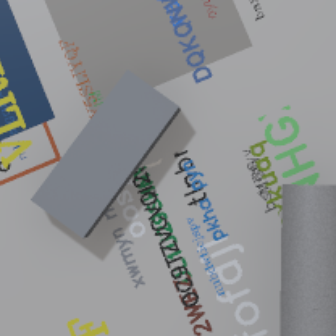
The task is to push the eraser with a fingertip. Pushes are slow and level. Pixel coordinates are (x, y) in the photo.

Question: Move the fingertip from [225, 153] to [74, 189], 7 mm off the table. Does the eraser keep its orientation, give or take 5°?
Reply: No.
